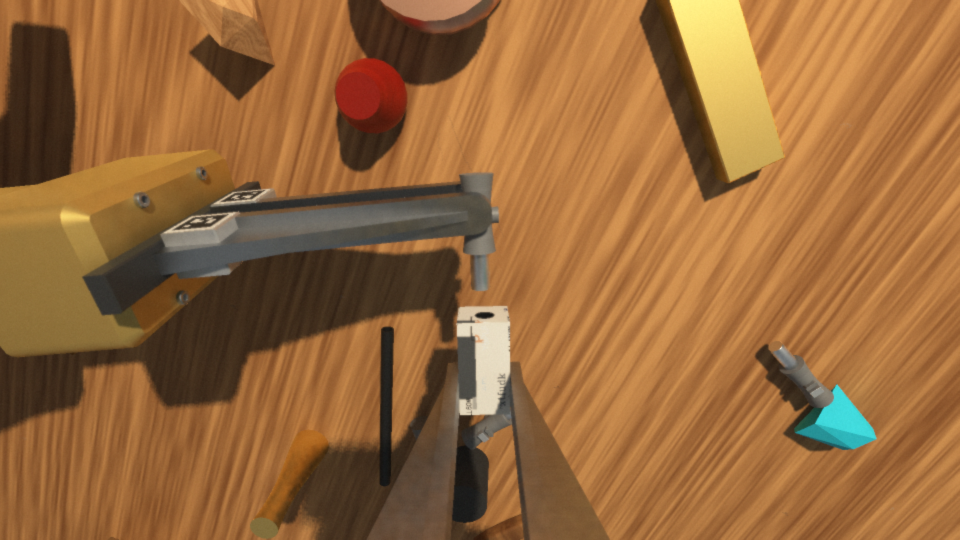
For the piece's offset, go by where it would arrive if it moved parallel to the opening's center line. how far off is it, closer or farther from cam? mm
farther, 4.2 mm

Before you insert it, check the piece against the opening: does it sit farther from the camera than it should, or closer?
Farther

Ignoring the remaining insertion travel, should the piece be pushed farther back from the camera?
No.

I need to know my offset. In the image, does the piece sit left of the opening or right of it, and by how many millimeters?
Left of it, 1.2 mm

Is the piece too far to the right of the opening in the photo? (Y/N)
N
